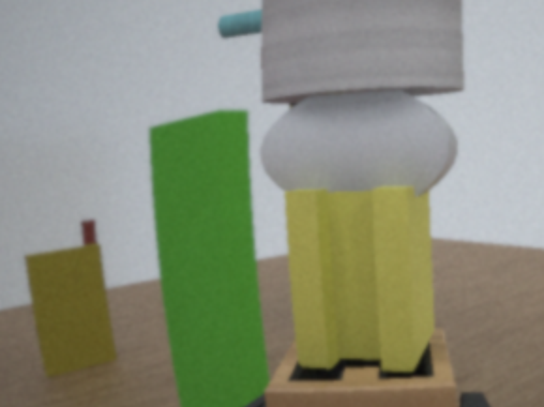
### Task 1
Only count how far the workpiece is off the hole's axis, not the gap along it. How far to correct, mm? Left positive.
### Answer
1 mm

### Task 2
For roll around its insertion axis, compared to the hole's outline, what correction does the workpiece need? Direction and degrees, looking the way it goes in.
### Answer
Counterclockwise 12°

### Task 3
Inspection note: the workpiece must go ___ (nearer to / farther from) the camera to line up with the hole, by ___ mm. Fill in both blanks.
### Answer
Nearer to, 2 mm

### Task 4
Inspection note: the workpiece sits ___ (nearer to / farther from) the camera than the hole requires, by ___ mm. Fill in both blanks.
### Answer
Farther from, 2 mm
